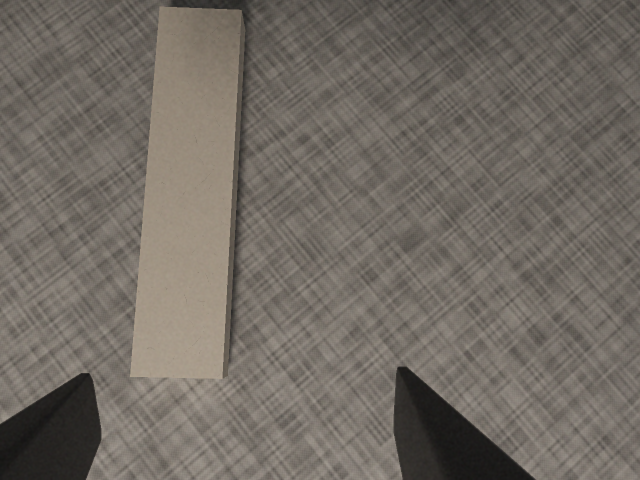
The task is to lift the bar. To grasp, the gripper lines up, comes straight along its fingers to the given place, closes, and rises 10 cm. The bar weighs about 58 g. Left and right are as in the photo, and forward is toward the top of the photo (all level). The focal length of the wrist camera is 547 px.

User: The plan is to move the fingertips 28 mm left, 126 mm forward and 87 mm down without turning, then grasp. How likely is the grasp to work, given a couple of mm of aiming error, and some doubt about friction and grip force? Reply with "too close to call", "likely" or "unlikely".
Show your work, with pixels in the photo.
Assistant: Open fingertips: (129, 42) and (280, 42)
Their height above the table: 10 mm
Way in: clear.
The fingers overlap it by 9 mm from their tips.
Width at the pads: 32 mm
Once gripped, the pads press on it head-on.
Weight: about 58 g
Center of mass: (193, 187)
The pads can hold that.
Answer: likely
